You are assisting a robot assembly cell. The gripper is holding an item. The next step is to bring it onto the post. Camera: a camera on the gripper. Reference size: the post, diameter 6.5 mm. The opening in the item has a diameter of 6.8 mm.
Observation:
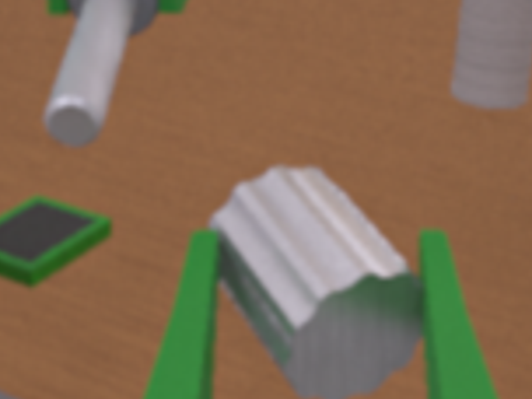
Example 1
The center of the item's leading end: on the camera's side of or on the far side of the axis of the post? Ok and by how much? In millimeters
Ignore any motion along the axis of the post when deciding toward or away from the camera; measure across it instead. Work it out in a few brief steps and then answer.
Leading end at [274, 230], post at [72, 124]
Gap along the axis ≈ 4.0 mm
Pushed straight on, it lands at [275, 208]
Its miss has a component of 47.9 px away from the camera
Scale that way ≈ 7.38 px/mm
Offset = 47.9 / 7.38 = 6.5 mm
=> far side, 6.5 mm
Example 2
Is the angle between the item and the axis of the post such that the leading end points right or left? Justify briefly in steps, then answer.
Leading end at [274, 230]
10 mm back along its center line: [315, 282]
If it were straight, that would be at [271, 288]
The difference has a component of 42.9 px right
At about 9.48 px/mm, that's 42.9 / 9.48 = 4.5 mm
Its back end leans asin(4.5 / 10) = 27° that way, so its leading end points left
=> left
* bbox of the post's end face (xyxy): [49, 104, 95, 144]
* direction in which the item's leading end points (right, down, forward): [-0.52, -0.51, 0.69]
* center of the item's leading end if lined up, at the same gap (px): [65, 145]
